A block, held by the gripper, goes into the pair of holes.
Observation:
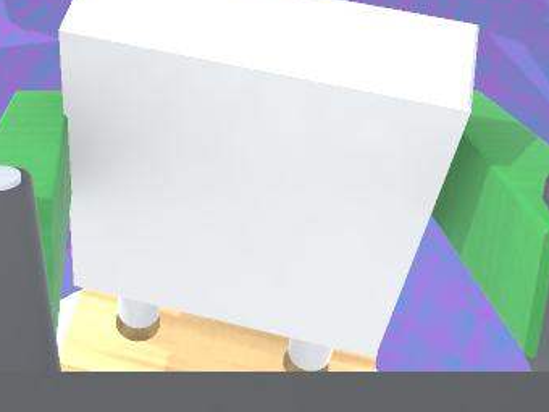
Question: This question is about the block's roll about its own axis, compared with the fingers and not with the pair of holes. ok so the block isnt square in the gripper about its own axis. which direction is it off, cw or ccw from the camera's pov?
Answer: cw
